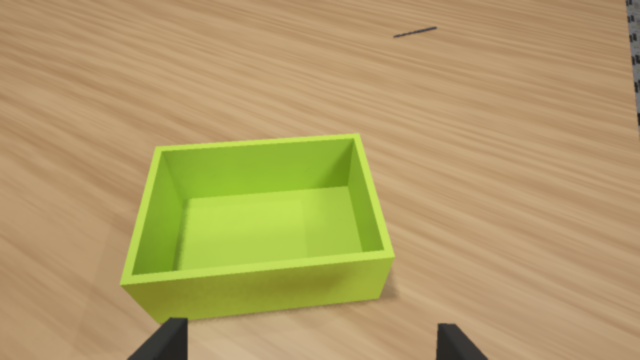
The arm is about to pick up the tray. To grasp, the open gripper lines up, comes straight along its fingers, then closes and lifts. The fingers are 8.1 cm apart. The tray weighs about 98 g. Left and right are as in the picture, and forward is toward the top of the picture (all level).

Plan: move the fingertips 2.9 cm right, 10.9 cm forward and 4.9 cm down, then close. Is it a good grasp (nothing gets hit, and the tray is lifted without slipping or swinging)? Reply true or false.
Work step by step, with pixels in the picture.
Open fingertips: (295, 185) and (422, 188)
Their height above the table: 2.6 cm
Way in: clear.
The fingers overlap it by 4.4 cm from their tips.
Width at the pads: 0.9 cm
Once gripped, the pads press on it head-on.
Weight: about 98 g
Center of mass: (266, 227)
The pads can hold that.
Answer: true

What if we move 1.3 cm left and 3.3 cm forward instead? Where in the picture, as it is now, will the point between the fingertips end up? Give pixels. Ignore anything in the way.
(280, 257)

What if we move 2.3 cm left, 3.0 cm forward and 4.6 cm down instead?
(264, 309)
